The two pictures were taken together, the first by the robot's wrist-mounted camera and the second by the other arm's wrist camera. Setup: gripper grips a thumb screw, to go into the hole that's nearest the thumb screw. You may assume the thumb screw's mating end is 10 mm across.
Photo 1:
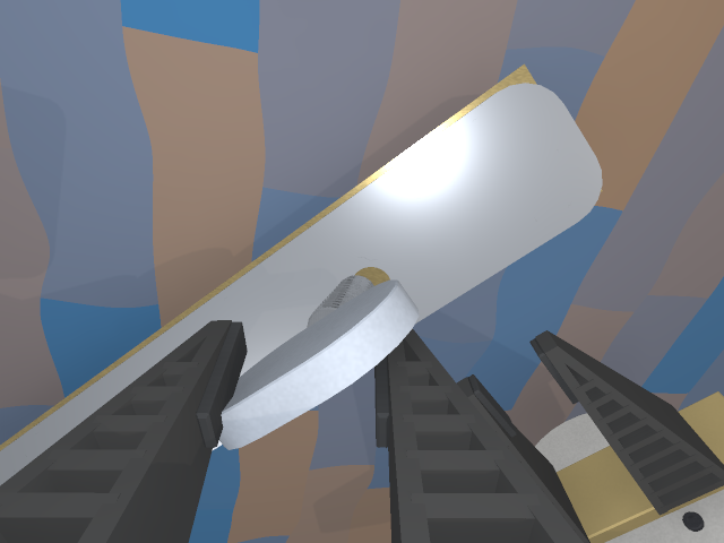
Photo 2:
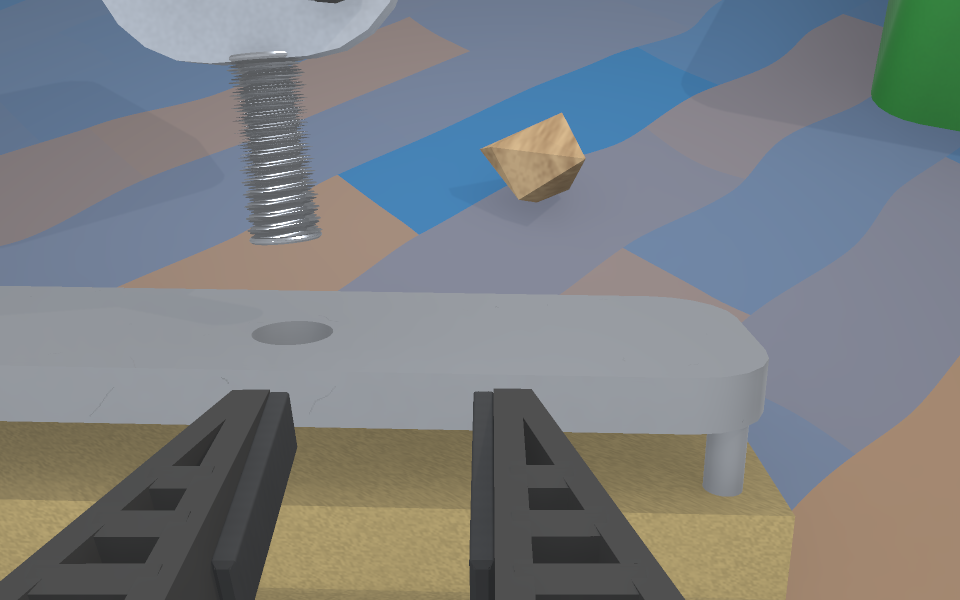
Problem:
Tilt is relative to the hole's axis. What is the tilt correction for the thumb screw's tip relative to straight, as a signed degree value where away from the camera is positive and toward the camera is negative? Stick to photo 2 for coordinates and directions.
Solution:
+4°
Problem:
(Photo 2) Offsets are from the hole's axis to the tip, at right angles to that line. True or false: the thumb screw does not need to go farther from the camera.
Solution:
True
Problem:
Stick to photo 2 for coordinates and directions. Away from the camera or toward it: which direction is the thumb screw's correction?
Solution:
Toward the camera.
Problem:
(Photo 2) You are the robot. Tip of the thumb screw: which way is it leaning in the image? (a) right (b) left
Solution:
a
